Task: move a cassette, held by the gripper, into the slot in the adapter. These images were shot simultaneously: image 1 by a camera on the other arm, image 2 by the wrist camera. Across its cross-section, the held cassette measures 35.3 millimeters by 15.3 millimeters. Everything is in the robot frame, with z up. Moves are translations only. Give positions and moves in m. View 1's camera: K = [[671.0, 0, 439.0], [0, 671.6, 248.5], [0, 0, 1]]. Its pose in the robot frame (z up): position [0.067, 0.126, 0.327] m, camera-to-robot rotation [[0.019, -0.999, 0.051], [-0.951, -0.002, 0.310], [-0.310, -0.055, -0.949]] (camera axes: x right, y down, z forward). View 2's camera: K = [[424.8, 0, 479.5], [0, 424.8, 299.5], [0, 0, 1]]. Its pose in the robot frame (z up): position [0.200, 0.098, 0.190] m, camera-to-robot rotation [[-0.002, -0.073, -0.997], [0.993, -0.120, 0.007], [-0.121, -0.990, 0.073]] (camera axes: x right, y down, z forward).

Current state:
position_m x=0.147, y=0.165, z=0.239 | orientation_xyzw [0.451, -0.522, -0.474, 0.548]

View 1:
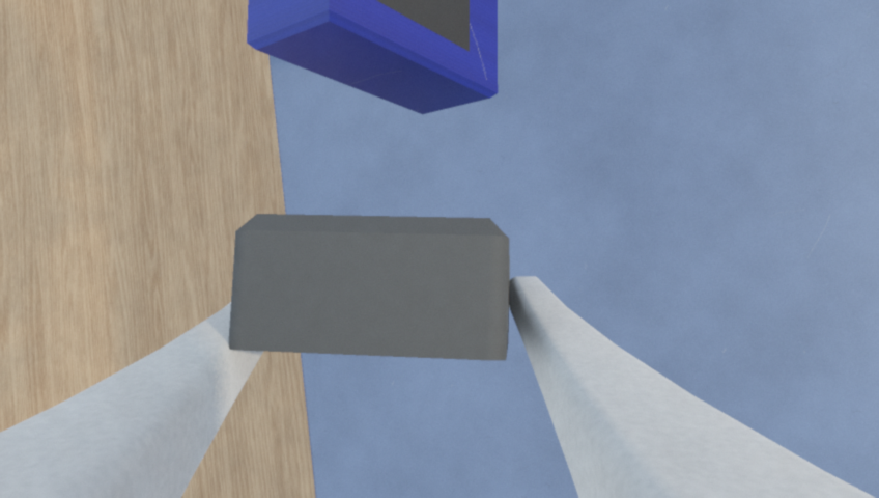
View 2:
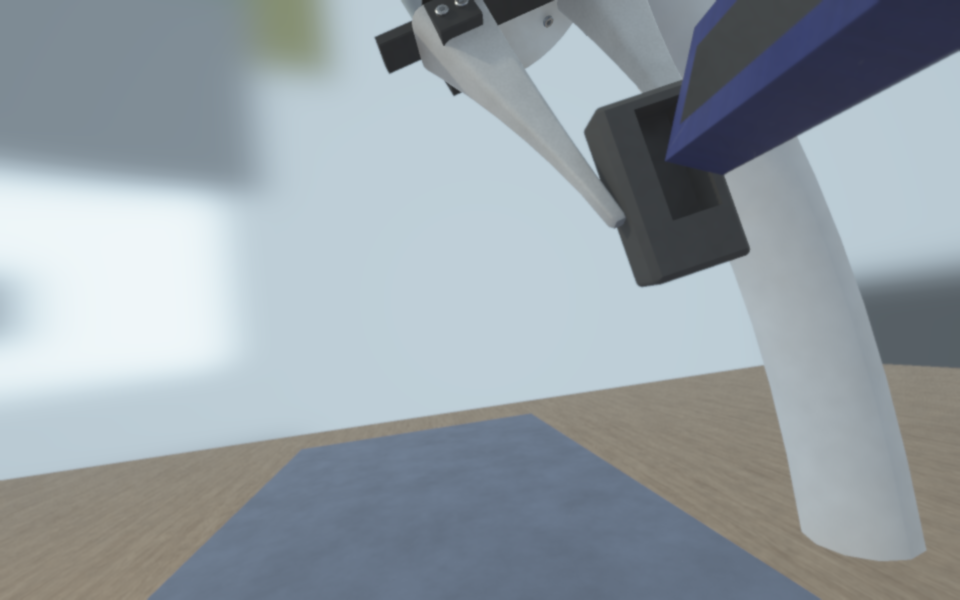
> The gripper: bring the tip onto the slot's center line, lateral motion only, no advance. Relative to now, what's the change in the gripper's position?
x=0.000, y=0.002, z=-0.006
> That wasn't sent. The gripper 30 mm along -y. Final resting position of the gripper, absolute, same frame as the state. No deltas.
x=0.147, y=0.135, z=0.239
